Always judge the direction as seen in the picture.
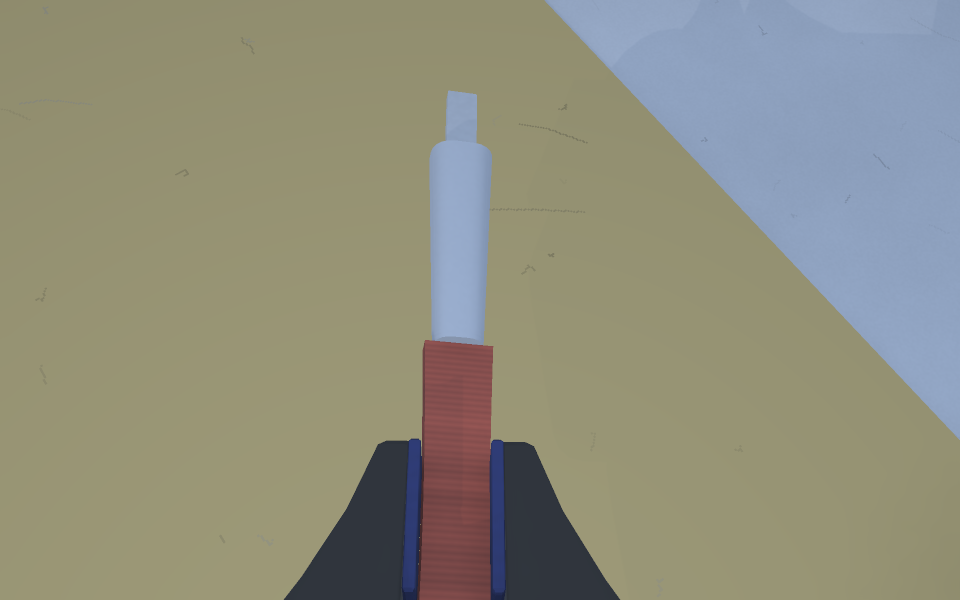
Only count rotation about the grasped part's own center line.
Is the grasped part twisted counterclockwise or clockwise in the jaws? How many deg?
8° clockwise
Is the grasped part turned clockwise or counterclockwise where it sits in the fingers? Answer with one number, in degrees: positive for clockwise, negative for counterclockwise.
8
